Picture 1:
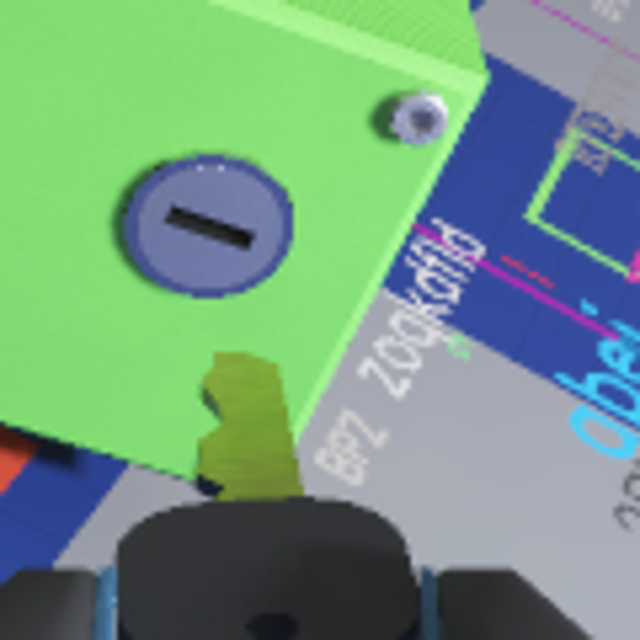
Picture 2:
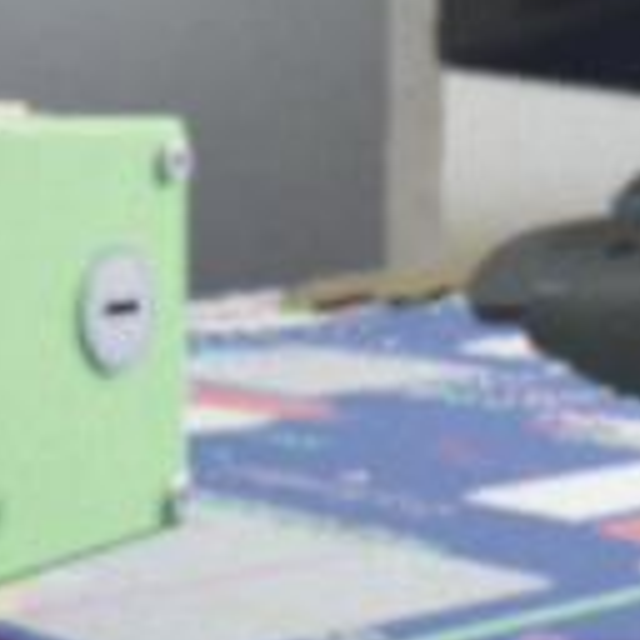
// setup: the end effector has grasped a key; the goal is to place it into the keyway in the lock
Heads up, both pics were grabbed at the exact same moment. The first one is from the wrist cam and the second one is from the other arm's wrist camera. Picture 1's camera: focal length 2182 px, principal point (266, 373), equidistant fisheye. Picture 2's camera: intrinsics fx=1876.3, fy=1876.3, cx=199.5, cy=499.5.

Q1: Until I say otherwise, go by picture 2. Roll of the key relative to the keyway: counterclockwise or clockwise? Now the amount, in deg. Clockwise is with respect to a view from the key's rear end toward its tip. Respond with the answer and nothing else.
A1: 23 degrees counterclockwise
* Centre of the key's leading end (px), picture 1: (228, 360)
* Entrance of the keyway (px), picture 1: (209, 228)
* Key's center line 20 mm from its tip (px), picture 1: (245, 469)
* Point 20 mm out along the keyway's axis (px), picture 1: (213, 340)
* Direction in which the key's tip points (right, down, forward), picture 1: [-0.09, -0.47, 0.88]
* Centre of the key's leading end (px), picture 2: (282, 305)
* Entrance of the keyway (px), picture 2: (120, 308)
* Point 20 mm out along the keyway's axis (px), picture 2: (250, 313)
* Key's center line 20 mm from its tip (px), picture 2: (424, 286)
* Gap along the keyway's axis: 24.1 mm
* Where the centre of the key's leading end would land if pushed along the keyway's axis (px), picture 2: (124, 299)
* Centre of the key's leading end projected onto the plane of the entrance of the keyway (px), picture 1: (223, 222)

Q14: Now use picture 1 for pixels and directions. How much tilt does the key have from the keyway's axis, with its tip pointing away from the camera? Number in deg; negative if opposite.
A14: 8

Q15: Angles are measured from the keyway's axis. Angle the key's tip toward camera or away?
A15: toward
